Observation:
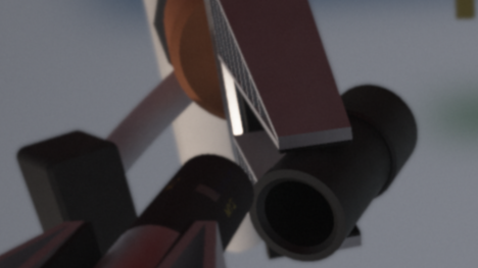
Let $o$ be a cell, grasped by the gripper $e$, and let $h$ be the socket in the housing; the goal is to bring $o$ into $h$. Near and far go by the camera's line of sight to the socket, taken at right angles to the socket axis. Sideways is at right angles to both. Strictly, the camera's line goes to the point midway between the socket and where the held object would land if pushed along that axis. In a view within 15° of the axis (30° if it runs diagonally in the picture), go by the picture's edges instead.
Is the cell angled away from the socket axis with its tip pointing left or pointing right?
Left
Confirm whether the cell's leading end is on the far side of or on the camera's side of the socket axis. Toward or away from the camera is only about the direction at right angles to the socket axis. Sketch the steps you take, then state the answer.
Tip at (216, 188), socket at (296, 217)
Gap along the axis ≈ 22.0 mm
Pushed straight in, it lands at (266, 144)
Its miss has a component of 32.0 px towards the camera
Scale that way ≈ 3.77 px/mm
Offset = 32.0 / 3.77 = 8.5 mm
=> Camera's side
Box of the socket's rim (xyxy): [261, 183, 332, 249]
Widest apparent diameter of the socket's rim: 76 px
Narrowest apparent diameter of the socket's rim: 60 px
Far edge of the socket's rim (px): (275, 237)
